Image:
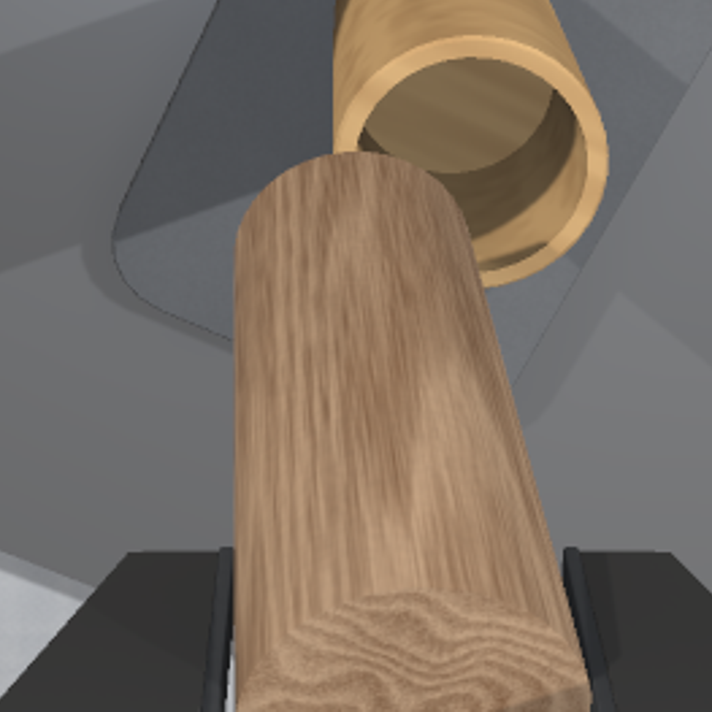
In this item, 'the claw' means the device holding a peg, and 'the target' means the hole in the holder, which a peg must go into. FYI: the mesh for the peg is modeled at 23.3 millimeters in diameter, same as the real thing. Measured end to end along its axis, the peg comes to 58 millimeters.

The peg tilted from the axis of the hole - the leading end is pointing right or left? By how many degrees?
Left, 3°
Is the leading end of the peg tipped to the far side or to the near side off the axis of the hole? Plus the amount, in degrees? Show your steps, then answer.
If it were straight, the peg would be seen about 26° from end-on
It's seen about 31° from end-on
Its tail end leans 31 - 26 = 5° to the far side, so its leading end points to the near side
Final answer: Near side, 5°
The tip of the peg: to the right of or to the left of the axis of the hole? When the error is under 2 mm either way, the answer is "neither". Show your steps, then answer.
Leading end at (352, 257), hole at (470, 167)
Gap along the axis ≈ 6.9 mm
Pushed straight in, it lands at (351, 227)
Its miss has a component of 124.8 px left
Scale that way ≈ 9.85 px/mm
Offset = 124.8 / 9.85 = 12.7 mm
Final answer: Left
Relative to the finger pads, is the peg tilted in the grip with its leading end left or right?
Left
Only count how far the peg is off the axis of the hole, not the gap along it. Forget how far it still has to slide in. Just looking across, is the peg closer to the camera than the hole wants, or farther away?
farther away
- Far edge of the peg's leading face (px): (364, 355)
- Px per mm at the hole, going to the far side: 9.1
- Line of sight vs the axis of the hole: 23°
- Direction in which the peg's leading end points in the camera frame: [-0.06, -0.41, 0.91]
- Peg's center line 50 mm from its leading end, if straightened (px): (359, 581)
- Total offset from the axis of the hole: 13.7 mm
